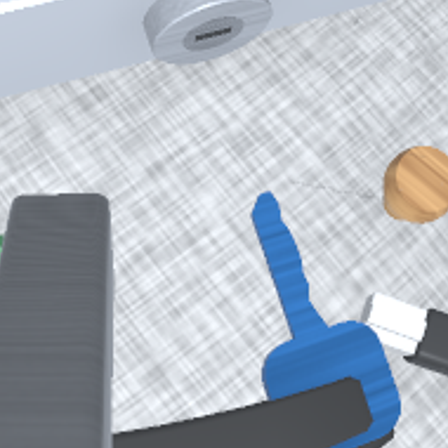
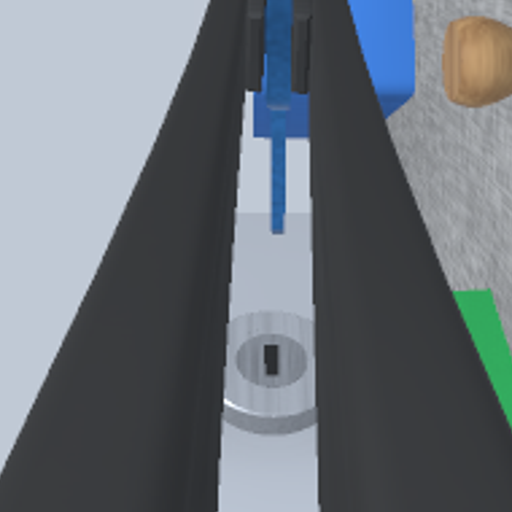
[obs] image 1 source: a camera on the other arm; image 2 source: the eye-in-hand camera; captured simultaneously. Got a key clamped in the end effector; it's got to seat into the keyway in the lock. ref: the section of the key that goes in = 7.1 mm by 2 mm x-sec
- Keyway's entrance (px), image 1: [213, 34]
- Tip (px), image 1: [263, 194]
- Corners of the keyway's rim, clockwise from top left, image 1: [195, 35], [231, 26], [230, 32], [194, 41]
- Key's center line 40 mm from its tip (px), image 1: [334, 398]
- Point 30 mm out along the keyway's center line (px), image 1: [263, 171]
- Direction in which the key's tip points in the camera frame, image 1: [-0.27, -0.85, 0.45]
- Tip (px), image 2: [278, 229]
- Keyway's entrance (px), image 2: [271, 360]
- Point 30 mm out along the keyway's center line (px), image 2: [274, 243]
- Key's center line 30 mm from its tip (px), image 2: [279, 63]
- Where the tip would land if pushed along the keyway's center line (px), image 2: [274, 365]
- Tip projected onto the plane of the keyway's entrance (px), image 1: [207, 36]
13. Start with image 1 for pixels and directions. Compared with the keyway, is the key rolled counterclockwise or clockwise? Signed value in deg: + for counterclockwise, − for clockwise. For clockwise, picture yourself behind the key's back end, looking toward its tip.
-2
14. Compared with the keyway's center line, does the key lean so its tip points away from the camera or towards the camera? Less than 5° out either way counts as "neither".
neither
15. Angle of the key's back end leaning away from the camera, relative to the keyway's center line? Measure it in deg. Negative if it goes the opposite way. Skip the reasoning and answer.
-1
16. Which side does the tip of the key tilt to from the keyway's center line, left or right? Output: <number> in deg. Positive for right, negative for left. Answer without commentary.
0
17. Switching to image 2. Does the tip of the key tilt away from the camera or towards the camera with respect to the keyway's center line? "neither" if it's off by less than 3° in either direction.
neither
